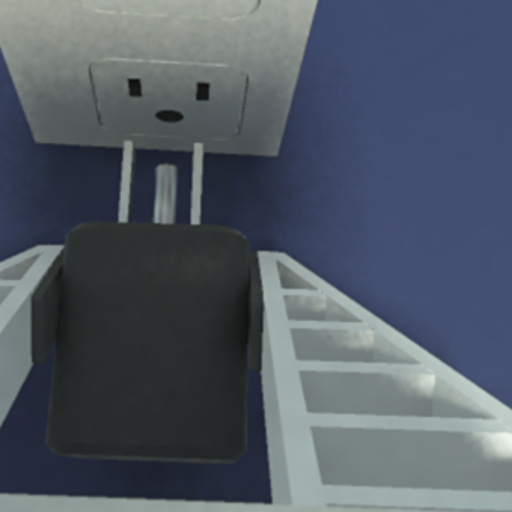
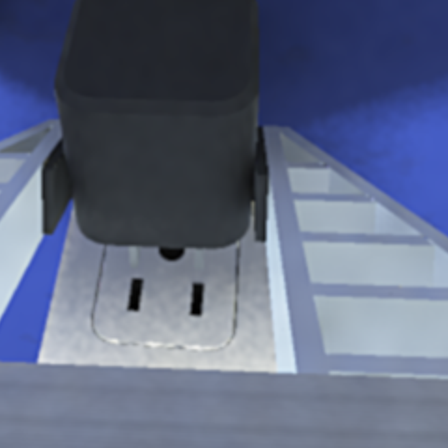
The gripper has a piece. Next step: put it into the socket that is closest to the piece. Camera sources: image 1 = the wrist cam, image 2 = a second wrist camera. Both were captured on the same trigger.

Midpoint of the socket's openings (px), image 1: (169, 102)
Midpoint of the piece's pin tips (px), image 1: (166, 156)
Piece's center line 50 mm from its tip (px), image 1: (150, 432)
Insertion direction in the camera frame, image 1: [0.05, -0.91, 0.42]
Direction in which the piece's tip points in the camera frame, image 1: [0.04, -0.93, 0.37]
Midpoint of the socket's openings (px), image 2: (169, 274)
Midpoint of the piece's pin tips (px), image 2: (169, 234)
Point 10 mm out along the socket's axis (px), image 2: (168, 248)
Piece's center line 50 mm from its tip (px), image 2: (162, 53)
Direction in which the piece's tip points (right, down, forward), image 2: [-0.01, 0.76, 0.65]
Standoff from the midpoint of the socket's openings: 0.010 m
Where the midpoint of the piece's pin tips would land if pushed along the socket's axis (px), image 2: (170, 259)
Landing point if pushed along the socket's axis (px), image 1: (169, 110)

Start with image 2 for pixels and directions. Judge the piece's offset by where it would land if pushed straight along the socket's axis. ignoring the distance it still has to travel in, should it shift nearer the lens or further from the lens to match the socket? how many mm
nearer the lens, 3 mm

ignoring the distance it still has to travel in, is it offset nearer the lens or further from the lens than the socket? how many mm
further from the lens, 3 mm

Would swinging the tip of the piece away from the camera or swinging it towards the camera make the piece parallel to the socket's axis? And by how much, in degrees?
Away, 3°

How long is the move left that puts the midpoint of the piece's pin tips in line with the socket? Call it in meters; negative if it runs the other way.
0.000

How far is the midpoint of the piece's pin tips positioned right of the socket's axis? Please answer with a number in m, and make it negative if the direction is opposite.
0.000

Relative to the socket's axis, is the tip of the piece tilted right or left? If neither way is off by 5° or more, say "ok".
ok

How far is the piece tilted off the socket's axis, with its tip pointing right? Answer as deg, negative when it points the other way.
1

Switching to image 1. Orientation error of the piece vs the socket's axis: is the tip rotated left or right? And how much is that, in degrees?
Left, 1°

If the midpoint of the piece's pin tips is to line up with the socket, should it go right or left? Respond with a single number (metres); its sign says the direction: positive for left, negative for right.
0.000
